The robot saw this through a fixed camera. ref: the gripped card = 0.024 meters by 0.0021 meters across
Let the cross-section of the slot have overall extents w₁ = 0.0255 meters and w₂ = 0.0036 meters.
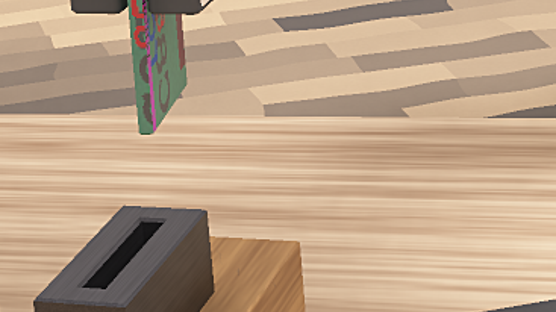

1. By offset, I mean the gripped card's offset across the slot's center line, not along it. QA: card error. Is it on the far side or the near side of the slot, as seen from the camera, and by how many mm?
Far side, 2.8 mm
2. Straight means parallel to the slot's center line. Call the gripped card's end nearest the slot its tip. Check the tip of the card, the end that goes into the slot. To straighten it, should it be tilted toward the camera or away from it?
Away from it
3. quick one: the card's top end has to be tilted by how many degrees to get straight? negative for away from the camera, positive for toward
+2°
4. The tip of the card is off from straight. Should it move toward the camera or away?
away
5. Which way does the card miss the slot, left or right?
right
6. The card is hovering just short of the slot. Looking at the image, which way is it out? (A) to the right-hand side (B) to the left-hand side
A
